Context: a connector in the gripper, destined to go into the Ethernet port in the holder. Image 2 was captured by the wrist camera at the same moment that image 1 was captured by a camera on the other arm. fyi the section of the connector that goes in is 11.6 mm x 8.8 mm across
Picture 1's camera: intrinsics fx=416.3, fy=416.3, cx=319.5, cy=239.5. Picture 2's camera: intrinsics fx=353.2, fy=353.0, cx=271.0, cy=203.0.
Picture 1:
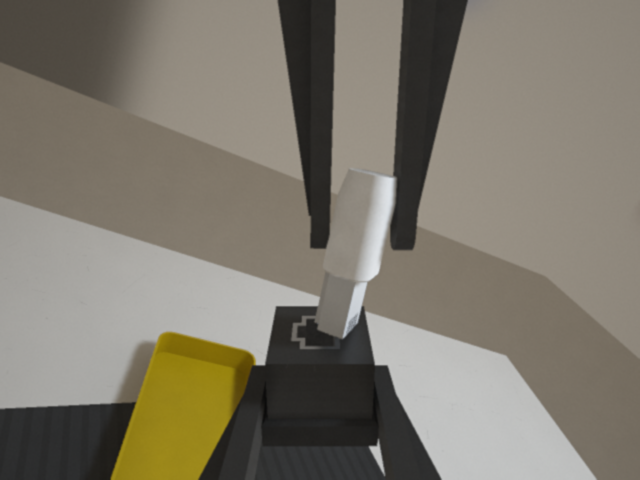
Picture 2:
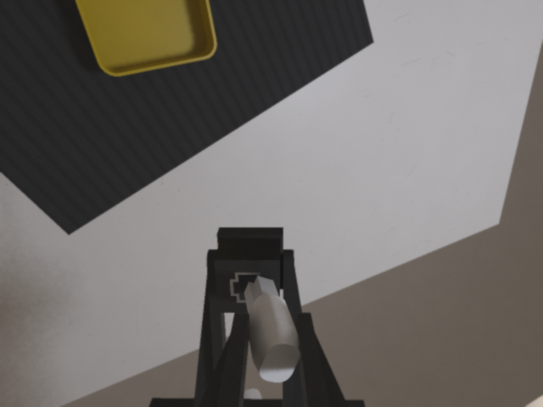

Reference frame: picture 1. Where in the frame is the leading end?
x=337, y=326
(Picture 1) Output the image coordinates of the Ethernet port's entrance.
x=320, y=331
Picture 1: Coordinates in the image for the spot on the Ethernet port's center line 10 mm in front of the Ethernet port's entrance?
x=320, y=297
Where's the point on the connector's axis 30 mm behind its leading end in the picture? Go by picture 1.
x=364, y=211
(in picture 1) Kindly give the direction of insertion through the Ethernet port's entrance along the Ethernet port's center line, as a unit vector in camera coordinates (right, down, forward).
[0.00, 0.93, 0.37]
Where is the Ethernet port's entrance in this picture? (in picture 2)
x=248, y=287
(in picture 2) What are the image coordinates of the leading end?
x=259, y=290
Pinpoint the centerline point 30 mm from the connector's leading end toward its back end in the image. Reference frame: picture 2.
x=273, y=342
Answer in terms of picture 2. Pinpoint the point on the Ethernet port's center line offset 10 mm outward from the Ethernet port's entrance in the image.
x=246, y=305
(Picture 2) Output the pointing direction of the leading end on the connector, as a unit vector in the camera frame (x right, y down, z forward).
[-0.18, -0.29, 0.94]
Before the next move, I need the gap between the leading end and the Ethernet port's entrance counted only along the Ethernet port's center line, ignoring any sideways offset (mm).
1.6 mm
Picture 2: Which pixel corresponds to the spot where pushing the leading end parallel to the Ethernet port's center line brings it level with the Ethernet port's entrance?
x=259, y=288
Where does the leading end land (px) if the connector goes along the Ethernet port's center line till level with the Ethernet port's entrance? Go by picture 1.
x=337, y=332
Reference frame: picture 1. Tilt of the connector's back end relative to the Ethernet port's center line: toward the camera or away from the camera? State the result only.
Away
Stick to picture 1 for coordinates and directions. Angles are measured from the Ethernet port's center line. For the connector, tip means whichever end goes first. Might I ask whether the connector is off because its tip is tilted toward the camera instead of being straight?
Yes
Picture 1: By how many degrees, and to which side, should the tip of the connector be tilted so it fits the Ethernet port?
11° to the right
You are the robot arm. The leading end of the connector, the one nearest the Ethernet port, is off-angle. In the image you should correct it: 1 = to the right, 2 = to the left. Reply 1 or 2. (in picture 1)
1
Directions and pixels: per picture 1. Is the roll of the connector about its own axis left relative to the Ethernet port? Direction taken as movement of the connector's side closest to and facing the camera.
Yes
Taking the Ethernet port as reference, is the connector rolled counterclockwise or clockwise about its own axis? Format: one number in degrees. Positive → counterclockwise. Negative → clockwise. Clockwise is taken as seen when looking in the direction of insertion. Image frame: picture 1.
-24
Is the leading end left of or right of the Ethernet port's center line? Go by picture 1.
Right
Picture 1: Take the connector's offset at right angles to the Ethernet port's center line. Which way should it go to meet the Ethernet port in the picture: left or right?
Left
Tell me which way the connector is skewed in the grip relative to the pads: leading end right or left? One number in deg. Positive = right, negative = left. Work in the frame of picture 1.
-10
